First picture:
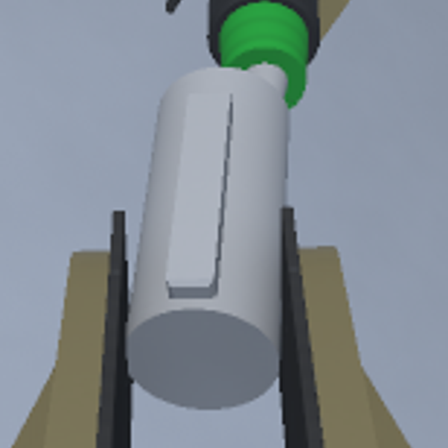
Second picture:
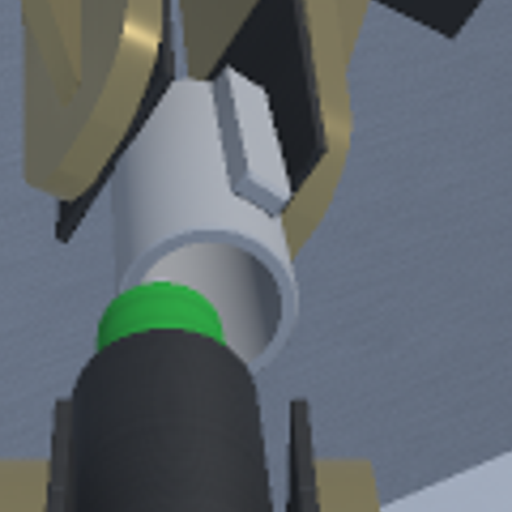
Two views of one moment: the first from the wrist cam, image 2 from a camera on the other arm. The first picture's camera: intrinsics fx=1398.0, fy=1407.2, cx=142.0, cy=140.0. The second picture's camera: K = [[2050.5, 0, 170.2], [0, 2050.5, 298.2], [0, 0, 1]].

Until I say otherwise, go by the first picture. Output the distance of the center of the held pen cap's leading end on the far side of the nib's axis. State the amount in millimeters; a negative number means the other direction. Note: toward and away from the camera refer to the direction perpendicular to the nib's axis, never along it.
-0.2

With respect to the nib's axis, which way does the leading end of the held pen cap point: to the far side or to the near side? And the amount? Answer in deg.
Near side, 5°

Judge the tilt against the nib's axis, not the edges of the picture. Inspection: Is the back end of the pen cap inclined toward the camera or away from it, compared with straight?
The back end is inclined 5° away from the camera.

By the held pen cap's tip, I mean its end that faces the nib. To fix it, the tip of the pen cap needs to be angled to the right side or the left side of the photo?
It needs to be angled to the left side.

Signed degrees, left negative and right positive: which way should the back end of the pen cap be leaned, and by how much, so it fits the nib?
+3°
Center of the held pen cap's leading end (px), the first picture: (223, 116)
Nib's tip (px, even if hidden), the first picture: (265, 113)
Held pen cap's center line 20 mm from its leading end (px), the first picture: (211, 248)
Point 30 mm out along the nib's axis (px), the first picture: (268, 300)
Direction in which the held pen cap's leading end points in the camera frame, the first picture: [0.10, -0.67, 0.74]
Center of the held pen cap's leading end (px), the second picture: (208, 309)
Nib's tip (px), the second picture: (157, 294)
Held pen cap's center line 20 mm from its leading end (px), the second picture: (194, 211)
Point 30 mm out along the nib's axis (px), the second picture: (145, 122)
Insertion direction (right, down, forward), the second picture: [0.04, 0.52, -0.85]
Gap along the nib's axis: 0.9 mm
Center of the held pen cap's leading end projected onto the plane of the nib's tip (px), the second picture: (208, 315)
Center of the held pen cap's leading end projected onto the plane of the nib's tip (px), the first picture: (223, 111)

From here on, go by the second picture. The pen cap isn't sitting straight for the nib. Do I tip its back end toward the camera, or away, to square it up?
Toward
